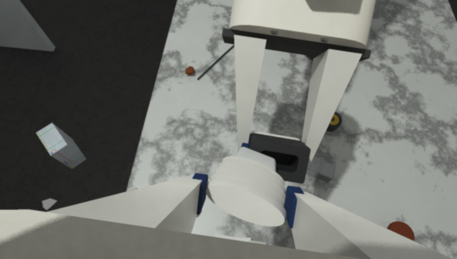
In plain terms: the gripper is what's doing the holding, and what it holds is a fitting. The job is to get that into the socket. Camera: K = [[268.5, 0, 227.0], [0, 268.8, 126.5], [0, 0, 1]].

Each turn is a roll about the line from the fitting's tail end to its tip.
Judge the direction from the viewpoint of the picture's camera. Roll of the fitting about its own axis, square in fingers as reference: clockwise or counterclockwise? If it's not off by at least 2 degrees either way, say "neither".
Clockwise
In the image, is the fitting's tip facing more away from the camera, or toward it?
Away
